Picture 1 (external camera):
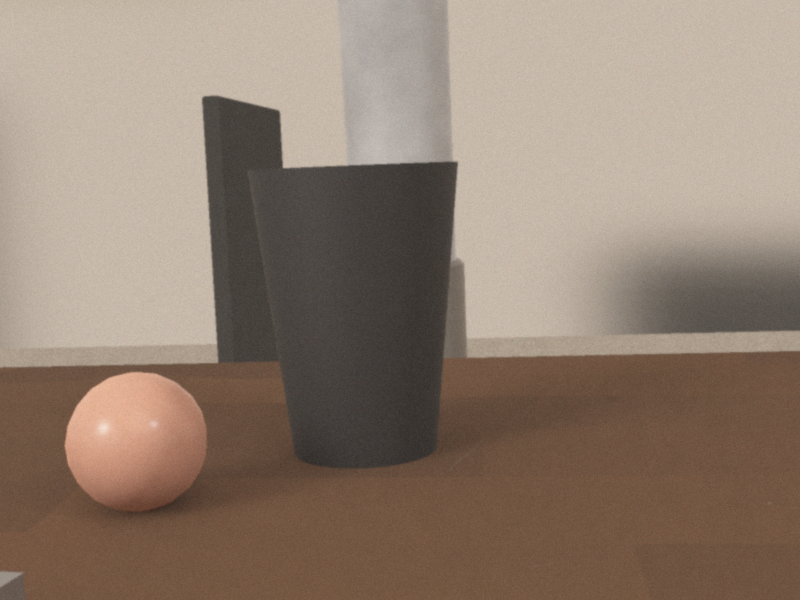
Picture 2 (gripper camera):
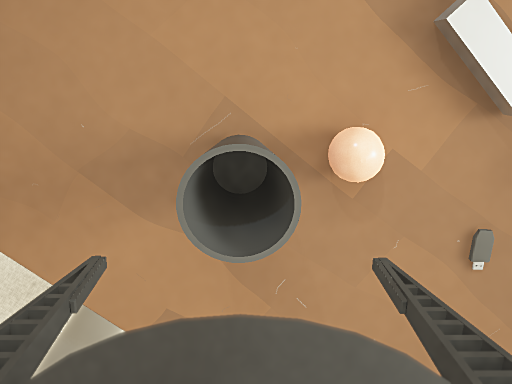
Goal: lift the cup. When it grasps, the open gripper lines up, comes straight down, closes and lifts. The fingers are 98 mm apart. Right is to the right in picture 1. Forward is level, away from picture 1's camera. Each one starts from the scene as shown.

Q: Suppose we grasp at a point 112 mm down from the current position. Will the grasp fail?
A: No

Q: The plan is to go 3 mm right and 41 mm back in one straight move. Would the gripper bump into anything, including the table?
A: No

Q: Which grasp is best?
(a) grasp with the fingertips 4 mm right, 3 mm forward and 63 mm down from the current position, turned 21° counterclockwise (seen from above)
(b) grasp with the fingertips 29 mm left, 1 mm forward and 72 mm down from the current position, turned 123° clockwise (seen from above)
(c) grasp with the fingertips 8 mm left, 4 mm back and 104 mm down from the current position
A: (c)

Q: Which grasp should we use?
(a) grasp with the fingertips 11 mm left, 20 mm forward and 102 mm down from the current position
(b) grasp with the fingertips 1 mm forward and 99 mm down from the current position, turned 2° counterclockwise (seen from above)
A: (b)

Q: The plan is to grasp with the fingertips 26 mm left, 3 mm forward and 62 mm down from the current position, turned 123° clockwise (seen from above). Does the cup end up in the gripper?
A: No

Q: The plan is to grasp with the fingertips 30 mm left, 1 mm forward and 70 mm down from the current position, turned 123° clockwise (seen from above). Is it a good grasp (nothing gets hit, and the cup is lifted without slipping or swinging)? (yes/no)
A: no

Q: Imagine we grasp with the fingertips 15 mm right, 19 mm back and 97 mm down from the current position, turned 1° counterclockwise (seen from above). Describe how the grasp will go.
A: It slips out as the fingers close.

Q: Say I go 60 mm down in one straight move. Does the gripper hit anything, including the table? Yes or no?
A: No
